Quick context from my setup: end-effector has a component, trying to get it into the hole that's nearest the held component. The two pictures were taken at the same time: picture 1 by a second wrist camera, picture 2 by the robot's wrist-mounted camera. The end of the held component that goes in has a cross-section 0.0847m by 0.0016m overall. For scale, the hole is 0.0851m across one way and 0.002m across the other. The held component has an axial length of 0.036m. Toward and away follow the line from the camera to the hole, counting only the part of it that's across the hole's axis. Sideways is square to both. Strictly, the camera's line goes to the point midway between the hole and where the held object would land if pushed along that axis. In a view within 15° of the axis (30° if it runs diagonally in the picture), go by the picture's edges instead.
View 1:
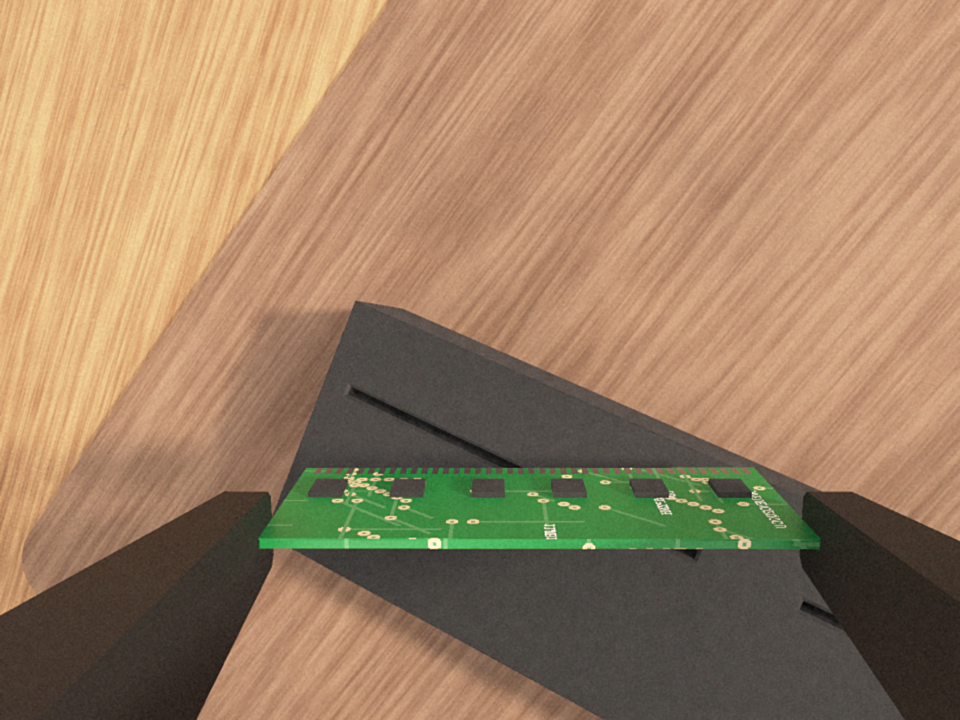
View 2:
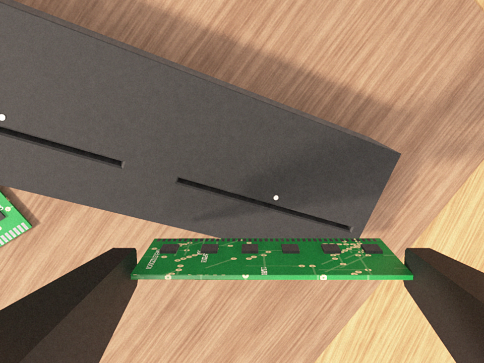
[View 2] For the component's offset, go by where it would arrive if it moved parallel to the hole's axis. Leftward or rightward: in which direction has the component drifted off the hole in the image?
Leftward
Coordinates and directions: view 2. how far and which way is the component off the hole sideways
9.6 mm left
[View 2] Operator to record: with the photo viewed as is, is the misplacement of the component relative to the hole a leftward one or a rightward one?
Leftward
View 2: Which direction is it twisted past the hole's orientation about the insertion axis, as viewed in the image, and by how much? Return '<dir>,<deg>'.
counterclockwise,22
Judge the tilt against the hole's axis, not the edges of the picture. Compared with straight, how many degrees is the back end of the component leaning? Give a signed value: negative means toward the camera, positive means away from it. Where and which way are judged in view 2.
-19°
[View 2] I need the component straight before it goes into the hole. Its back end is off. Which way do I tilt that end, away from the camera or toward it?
Away from the camera.
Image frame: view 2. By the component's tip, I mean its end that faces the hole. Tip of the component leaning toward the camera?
No
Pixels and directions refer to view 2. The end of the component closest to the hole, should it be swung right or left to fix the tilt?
It should be swung left.
